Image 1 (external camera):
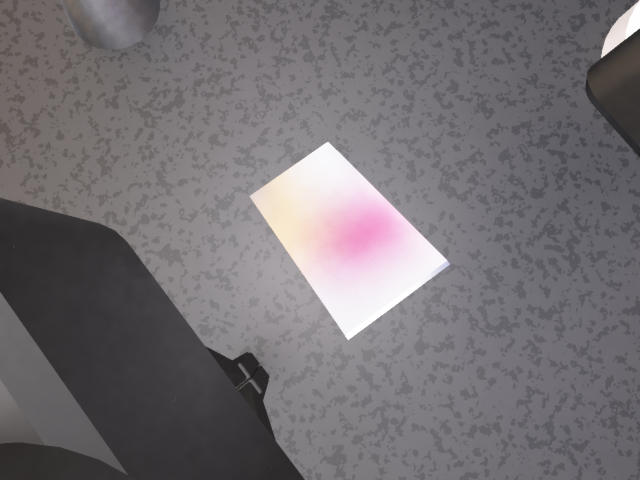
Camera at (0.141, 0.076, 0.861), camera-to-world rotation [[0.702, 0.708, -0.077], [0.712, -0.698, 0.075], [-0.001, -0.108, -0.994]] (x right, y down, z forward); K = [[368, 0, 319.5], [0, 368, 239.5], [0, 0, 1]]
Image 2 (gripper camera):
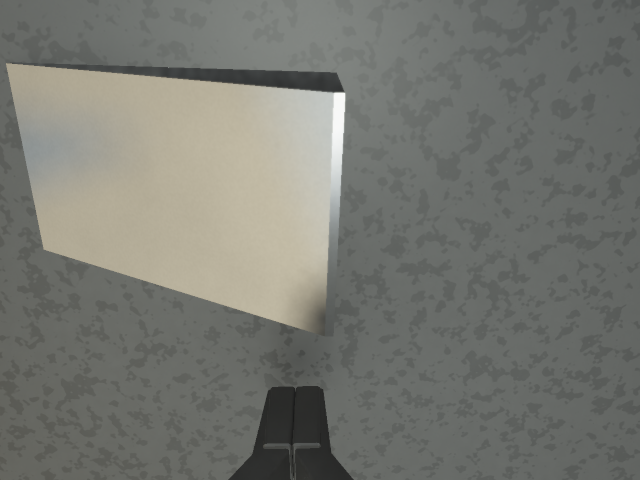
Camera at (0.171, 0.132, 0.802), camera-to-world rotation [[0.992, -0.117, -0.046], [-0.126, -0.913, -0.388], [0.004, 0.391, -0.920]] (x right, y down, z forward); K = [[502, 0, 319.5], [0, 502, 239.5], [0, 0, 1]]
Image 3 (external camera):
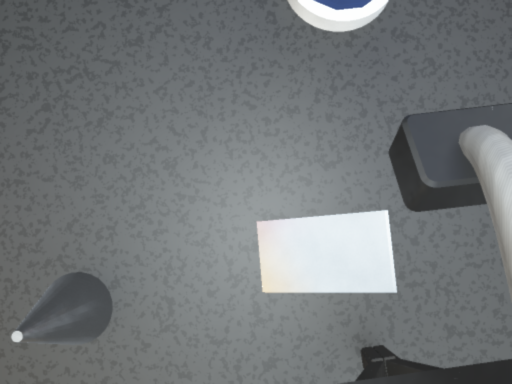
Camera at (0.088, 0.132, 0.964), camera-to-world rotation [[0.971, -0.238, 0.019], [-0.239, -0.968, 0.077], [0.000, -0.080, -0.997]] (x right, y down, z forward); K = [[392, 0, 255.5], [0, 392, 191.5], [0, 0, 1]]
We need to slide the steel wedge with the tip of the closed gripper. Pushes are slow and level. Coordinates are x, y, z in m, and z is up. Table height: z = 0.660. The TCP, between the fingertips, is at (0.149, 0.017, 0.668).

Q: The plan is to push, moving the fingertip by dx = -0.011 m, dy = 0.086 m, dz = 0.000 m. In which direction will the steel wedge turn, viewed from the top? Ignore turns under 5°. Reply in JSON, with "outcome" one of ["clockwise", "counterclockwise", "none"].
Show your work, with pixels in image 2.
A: The push goes from (296, 404) to (211, 159).
In image 2, it goes mostly up.
The center of mass is at (216, 181). Projected to the push's height, it's at (221, 173).
The push's line passes through the center of mass.
Pushing up, through the center of mass, slides it with almost no turn.
Answer: {"outcome": "none"}
